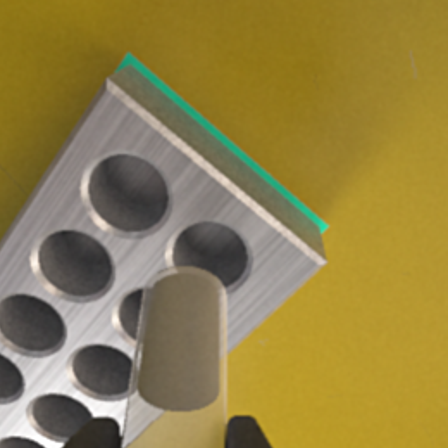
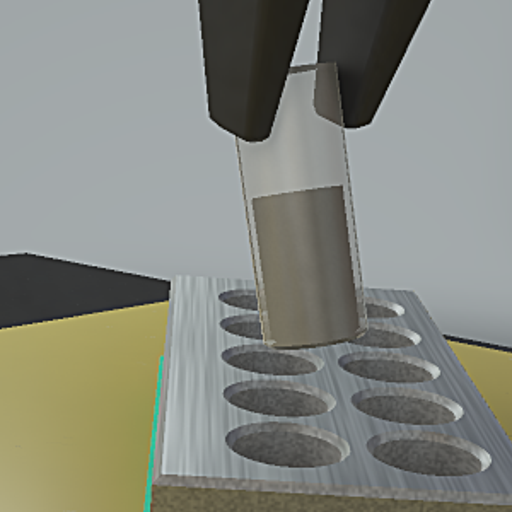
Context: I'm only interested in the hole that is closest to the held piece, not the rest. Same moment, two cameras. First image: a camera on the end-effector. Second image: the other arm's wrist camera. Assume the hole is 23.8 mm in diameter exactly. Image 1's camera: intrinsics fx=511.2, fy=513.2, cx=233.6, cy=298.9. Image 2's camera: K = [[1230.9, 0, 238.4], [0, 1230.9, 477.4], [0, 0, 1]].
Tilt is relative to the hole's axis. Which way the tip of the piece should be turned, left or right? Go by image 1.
It should be turned to the right.
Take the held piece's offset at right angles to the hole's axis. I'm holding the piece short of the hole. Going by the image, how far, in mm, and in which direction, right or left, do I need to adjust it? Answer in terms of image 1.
4.5 mm, right
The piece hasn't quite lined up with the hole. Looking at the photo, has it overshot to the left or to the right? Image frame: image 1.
It has overshot to the left.
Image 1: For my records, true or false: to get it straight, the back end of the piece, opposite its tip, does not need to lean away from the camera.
True
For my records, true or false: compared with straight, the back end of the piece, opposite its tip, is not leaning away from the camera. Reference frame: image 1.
False
